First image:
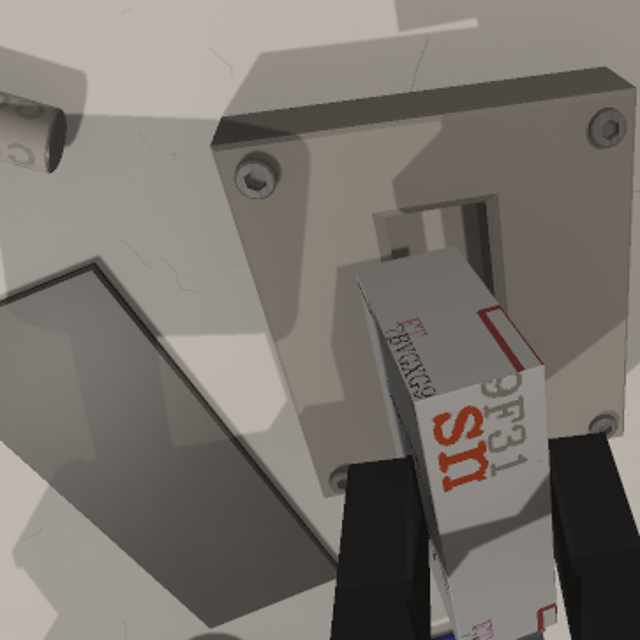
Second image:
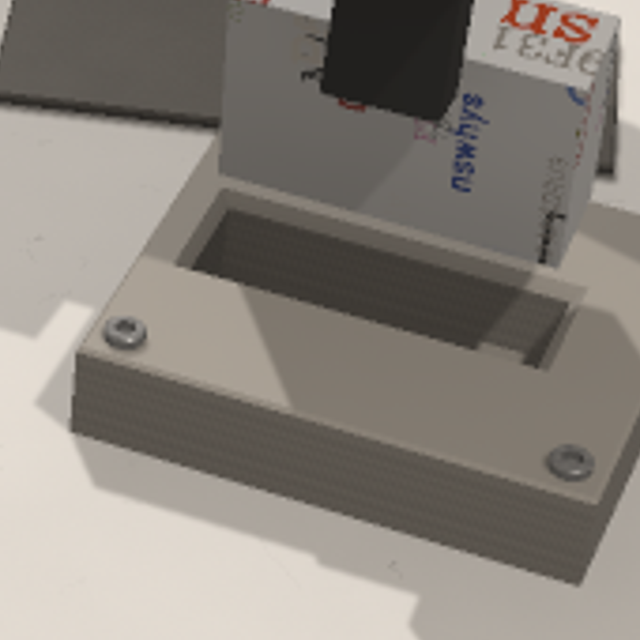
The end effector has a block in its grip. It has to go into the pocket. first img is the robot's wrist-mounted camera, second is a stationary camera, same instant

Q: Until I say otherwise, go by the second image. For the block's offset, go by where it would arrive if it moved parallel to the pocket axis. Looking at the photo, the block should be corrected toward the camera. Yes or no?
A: Yes

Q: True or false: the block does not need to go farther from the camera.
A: True

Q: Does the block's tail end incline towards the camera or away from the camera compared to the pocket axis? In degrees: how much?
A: towards, 8°
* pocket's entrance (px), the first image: (455, 342)
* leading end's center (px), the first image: (428, 387)
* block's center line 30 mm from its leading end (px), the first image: (483, 501)
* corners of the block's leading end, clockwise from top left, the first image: (354, 268), (454, 245), (484, 477), (407, 502)
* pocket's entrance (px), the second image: (380, 276)
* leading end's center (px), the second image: (403, 185)
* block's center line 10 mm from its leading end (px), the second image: (408, 138)
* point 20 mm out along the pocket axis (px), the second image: (395, 170)
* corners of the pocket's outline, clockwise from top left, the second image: (229, 197), (572, 292), (538, 360), (189, 261)
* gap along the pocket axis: 12.5 mm
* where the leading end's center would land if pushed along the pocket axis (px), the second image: (393, 251)
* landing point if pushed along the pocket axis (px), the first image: (420, 349)

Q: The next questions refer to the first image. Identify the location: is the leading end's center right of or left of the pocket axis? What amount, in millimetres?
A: left, 6.8 mm
